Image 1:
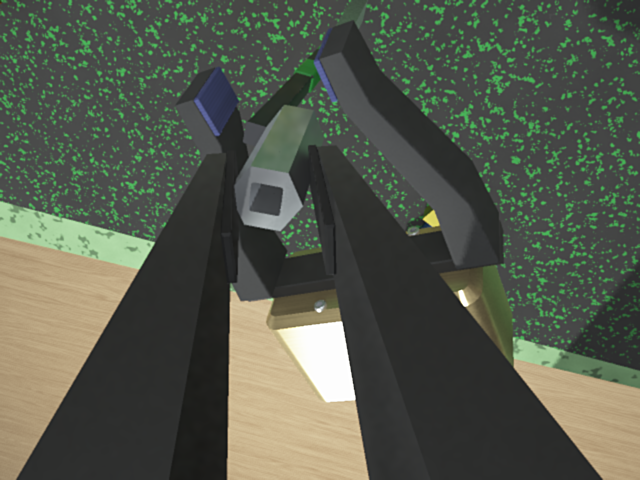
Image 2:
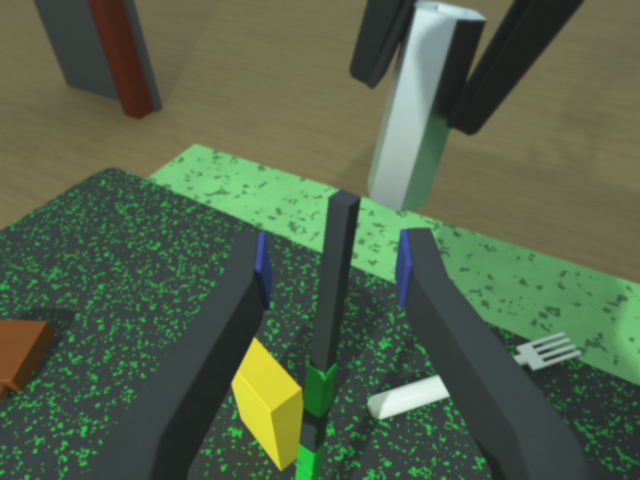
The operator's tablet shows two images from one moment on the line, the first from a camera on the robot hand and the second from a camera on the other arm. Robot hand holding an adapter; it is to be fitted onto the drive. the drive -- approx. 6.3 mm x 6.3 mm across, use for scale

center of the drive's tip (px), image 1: (255, 135)
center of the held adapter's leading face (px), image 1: (295, 131)
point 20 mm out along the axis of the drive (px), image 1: (233, 160)
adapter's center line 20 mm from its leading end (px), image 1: (283, 159)
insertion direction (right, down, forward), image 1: [0.18, -0.44, 0.88]
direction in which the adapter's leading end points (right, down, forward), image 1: [0.11, -0.47, 0.88]
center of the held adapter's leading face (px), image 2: (395, 195)
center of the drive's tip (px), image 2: (345, 197)
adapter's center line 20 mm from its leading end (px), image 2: (416, 119)
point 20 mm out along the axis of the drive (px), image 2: (355, 120)
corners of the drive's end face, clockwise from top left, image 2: (327, 197), (341, 188), (362, 197), (349, 206)
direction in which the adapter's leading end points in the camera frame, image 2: [-0.14, 0.79, 0.59]
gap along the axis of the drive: 2.5 mm
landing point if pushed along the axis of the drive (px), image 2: (393, 204)
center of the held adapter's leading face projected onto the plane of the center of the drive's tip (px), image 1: (297, 128)
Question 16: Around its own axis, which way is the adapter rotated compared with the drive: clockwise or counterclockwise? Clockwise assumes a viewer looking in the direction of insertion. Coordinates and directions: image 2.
counterclockwise
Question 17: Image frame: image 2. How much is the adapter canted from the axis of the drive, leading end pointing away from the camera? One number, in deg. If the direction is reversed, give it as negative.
2.2
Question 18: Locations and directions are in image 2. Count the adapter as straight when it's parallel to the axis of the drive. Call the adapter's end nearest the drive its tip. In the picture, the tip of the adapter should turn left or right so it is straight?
right
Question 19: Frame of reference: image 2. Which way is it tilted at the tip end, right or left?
left
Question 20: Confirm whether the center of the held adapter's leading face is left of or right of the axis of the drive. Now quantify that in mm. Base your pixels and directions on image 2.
right, 12.3 mm
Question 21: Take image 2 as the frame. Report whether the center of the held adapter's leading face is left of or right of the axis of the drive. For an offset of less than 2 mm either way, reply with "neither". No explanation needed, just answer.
right
